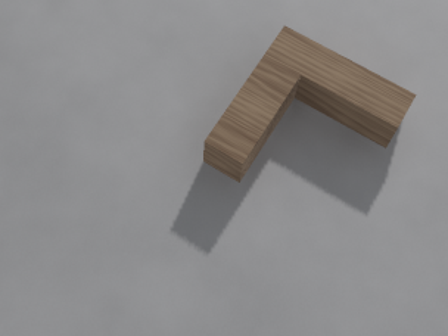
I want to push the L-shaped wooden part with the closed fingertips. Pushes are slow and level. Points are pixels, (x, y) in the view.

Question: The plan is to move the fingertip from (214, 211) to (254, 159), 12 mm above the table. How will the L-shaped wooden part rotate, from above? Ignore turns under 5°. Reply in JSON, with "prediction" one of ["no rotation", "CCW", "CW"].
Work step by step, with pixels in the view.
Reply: In the view, it goes mostly up.
The center of mass is at (299, 100).
The push's line passes through the center of mass.
Pushing up, through the center of mass, slides it with almost no turn.
Answer: {"prediction": "no rotation"}
